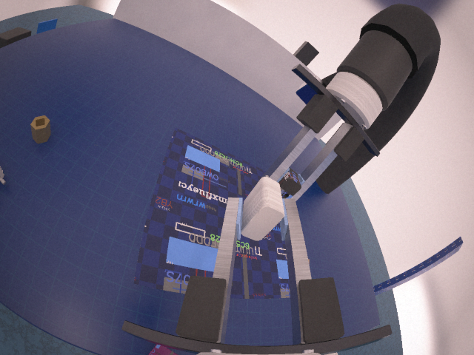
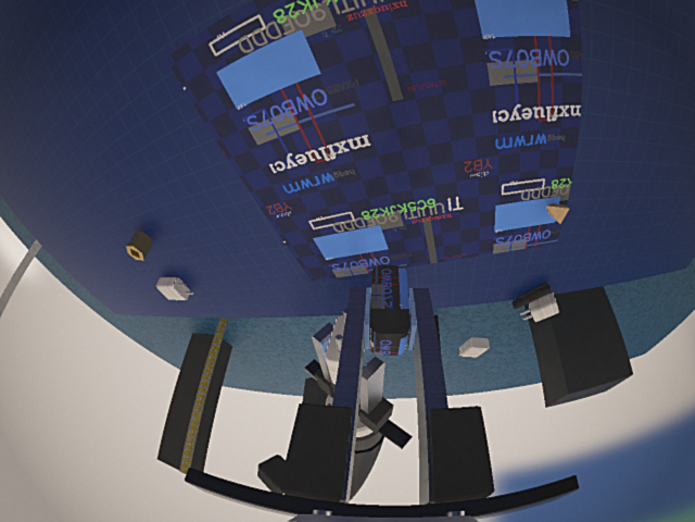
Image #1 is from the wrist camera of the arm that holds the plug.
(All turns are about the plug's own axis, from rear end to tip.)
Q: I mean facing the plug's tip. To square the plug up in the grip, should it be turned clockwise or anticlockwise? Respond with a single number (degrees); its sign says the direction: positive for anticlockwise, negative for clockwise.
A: -30

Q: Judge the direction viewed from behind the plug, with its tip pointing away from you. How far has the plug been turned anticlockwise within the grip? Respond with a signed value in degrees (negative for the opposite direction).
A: -30

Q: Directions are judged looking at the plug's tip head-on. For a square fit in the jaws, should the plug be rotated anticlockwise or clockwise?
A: Clockwise
